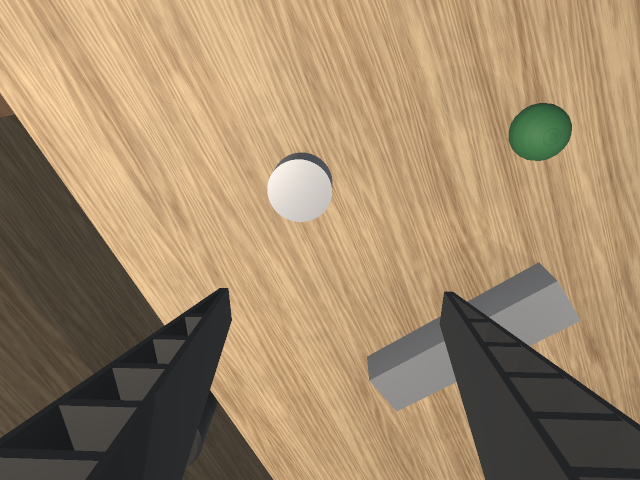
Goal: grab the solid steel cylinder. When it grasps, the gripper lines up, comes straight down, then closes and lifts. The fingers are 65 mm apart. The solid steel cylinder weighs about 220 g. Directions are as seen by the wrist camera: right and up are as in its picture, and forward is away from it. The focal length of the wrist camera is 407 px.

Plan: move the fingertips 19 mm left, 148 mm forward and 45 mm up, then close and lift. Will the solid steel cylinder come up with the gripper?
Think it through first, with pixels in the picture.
Open fingertips: [251, 202] and [347, 203]
Their height above the table: 13 mm
Way in: clear.
The fingers overlap it by 8 mm from their tips.
Width at the pads: 40 mm
Once gripped, the pads press on it about 10° from head-on.
Weight: about 220 g
Center of mass: [300, 187], 10 mm horizontally from the middle of where it's gripped
The pads can hold that.
Answer: Yes.

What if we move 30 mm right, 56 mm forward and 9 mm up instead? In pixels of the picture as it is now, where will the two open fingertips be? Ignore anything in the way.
[325, 263] and [472, 265]

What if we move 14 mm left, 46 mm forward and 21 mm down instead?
[220, 335] and [374, 339]

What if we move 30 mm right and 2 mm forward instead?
[326, 303] and [536, 306]

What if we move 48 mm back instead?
[175, 343] and [518, 350]

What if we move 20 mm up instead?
[230, 241] and [441, 243]

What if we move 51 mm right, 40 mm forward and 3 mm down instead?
[376, 296] and [538, 299]

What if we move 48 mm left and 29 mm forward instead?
[120, 292] and [289, 294]

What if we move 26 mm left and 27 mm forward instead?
[176, 293] and [349, 296]
